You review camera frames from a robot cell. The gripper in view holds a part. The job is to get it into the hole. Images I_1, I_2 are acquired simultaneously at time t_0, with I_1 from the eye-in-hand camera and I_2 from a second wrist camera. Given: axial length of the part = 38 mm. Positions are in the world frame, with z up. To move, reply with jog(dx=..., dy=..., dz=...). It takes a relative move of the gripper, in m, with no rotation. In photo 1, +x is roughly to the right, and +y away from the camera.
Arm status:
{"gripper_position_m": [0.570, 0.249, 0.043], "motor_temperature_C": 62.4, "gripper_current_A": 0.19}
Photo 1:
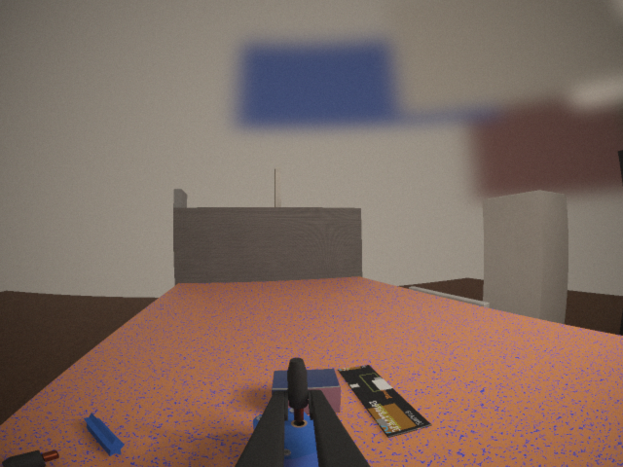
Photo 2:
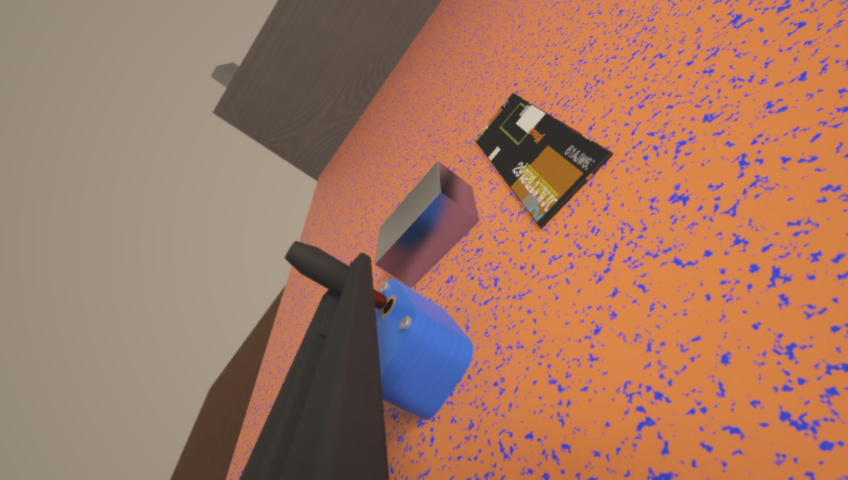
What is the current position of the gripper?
[0.570, 0.249, 0.043]
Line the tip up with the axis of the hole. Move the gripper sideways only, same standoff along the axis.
jog(dx=0.000, dy=0.000, dz=0.000)
